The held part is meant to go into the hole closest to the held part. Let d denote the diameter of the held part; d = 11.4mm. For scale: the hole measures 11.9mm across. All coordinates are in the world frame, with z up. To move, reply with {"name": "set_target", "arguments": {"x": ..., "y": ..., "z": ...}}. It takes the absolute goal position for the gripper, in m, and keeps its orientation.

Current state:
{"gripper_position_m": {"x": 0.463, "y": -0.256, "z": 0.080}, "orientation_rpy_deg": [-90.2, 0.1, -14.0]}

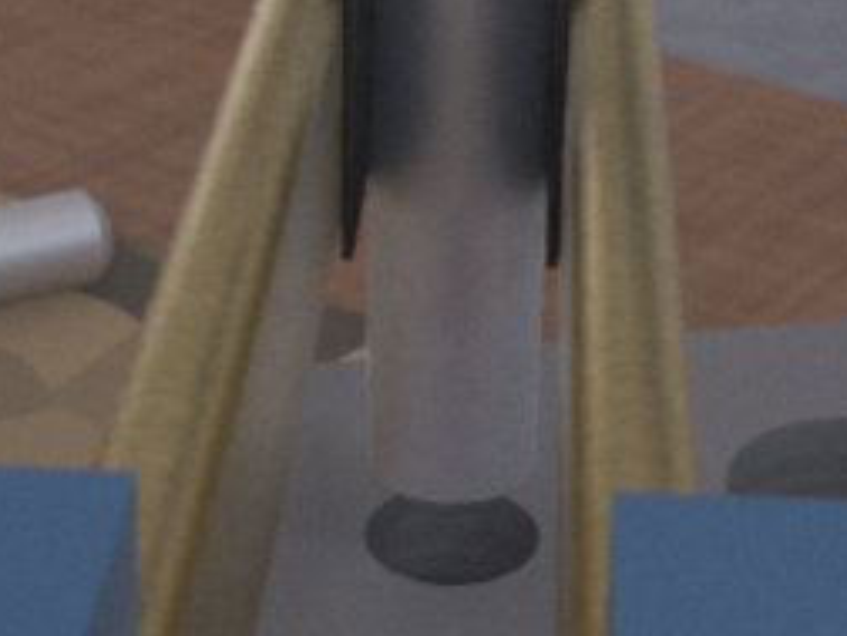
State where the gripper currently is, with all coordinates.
{"x": 0.463, "y": -0.256, "z": 0.080}

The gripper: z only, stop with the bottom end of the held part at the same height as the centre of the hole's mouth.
{"name": "set_target", "arguments": {"x": 0.463, "y": -0.256, "z": 0.076}}

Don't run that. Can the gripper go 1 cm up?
{"name": "set_target", "arguments": {"x": 0.463, "y": -0.256, "z": 0.090}}
